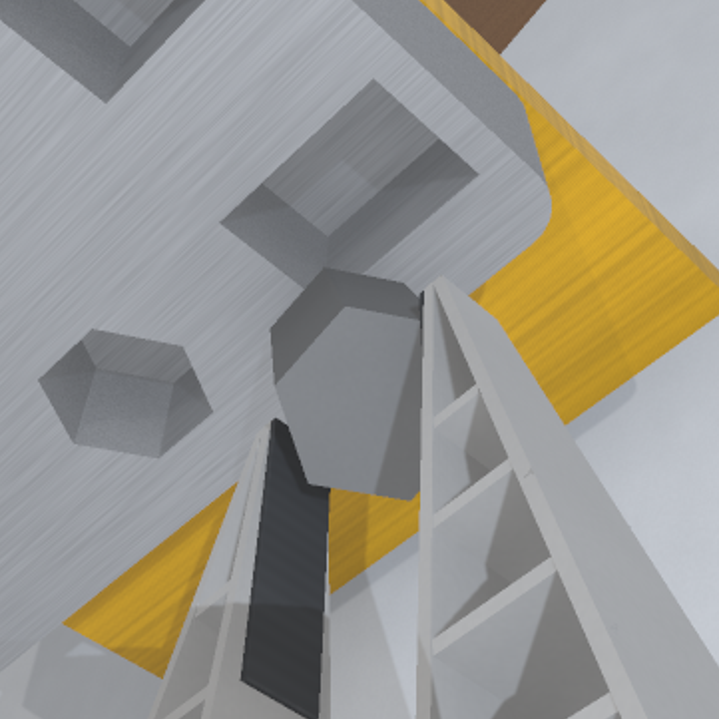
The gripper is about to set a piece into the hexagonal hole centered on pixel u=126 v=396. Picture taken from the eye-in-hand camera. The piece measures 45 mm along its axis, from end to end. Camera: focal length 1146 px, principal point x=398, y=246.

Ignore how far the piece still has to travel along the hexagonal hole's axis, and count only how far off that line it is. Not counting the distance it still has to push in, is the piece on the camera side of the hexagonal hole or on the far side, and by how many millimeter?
On the camera side, 24.0 mm.
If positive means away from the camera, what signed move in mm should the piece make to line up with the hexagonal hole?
+24.0 mm
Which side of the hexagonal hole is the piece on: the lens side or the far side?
the lens side
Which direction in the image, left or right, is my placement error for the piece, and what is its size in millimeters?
Right, 36.9 mm
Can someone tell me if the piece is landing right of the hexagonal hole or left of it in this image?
It's landing right of it.
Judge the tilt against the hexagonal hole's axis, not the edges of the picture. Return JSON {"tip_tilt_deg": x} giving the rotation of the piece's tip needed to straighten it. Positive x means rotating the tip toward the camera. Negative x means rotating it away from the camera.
{"tip_tilt_deg": 28}
